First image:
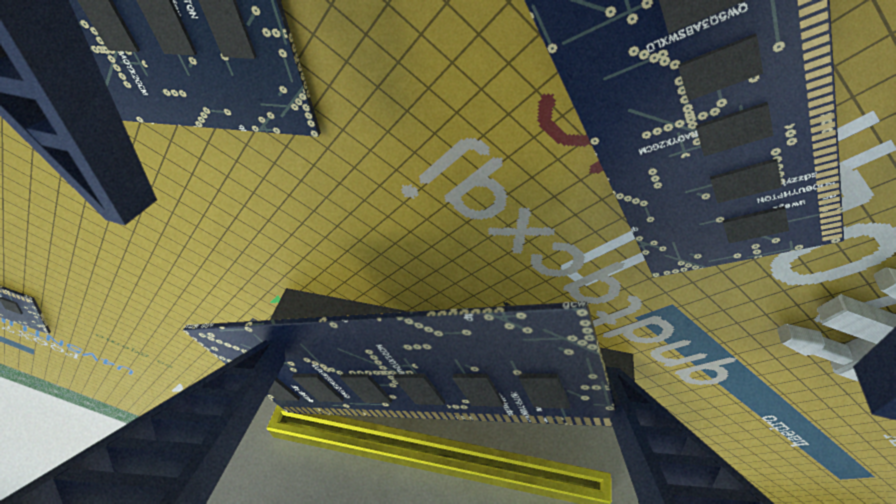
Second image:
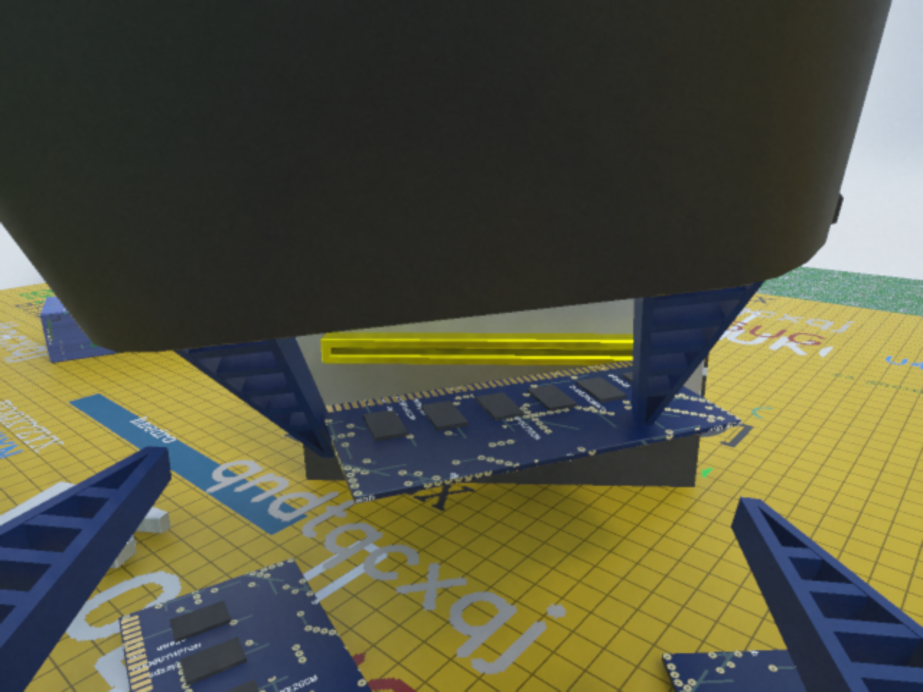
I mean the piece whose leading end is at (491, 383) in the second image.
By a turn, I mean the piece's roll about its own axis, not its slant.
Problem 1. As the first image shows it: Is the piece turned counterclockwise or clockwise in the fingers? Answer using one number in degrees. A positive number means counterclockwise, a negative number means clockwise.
-9
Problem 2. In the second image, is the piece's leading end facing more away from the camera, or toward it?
away
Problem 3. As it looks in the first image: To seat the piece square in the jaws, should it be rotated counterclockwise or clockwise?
counterclockwise
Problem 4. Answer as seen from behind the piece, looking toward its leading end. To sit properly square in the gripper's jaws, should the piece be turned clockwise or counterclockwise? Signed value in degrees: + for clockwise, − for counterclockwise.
-9
